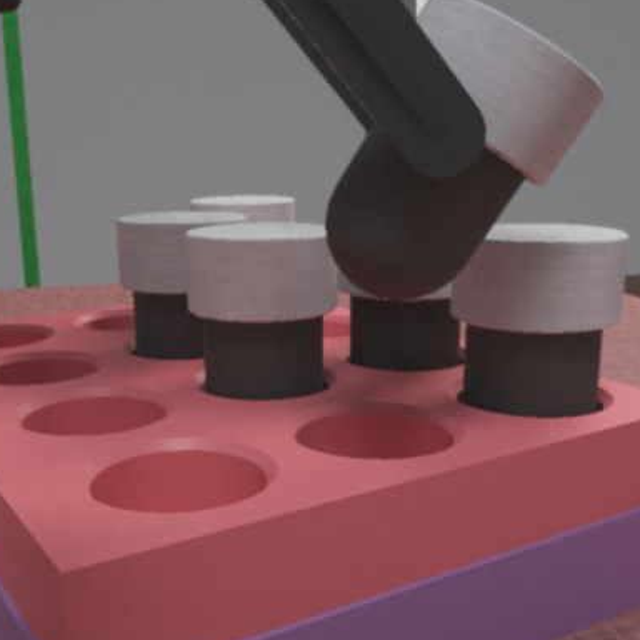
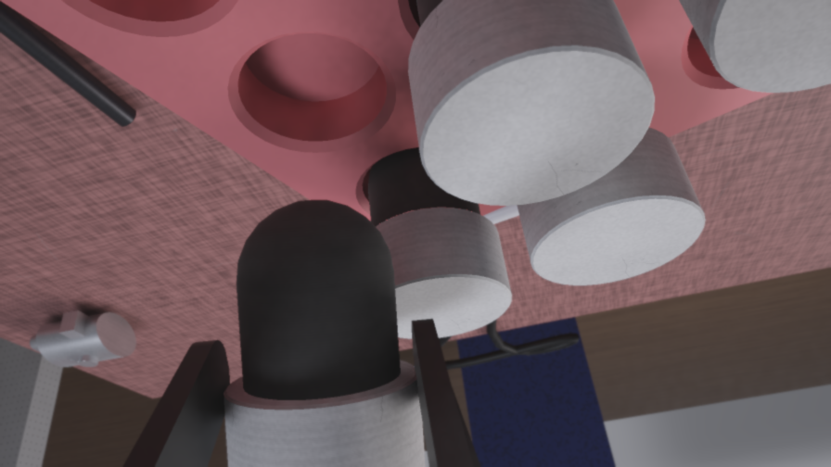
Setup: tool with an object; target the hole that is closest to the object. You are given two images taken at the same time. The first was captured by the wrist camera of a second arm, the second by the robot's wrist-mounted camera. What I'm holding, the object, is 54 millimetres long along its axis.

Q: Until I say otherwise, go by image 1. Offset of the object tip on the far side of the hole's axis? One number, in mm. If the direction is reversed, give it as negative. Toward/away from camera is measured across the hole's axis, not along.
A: -1

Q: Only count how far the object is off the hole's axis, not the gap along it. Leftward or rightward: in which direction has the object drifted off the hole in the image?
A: Leftward

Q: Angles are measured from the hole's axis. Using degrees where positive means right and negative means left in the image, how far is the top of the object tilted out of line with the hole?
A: 32°

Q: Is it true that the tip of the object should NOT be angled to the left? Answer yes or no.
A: yes

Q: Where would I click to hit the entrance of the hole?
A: [373, 427]

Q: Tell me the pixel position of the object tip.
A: [360, 287]

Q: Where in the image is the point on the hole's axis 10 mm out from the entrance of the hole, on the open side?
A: [374, 382]

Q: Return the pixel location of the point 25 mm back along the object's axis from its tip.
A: [430, 179]

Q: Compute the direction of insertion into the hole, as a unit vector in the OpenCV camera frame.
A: [0.02, 0.97, 0.25]

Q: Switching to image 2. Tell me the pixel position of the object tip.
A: [311, 200]

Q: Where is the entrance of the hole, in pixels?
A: [314, 99]

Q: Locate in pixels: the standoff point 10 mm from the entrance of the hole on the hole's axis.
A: [315, 132]

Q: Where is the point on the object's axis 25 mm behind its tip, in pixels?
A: [320, 328]

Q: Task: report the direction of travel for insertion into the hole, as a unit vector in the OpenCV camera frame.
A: [-0.11, -0.85, 0.52]

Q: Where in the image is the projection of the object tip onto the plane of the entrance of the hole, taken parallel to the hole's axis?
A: [309, 89]

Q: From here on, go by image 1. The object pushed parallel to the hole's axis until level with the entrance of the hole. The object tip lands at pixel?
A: [358, 428]

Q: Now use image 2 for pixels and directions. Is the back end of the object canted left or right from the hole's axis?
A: Right
